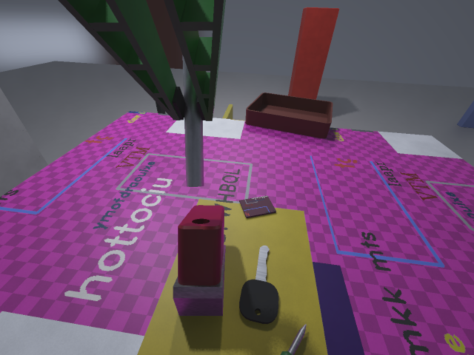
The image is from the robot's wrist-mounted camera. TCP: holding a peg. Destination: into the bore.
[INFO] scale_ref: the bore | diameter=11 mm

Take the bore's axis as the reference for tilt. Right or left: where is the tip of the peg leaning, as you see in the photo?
right
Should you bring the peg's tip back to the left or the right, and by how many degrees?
The left, 2°
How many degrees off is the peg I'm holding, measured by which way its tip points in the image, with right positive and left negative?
2°
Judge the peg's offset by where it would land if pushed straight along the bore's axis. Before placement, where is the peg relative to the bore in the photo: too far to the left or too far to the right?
It's too far to the left.
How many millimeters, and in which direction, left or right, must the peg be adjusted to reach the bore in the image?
4 mm, right
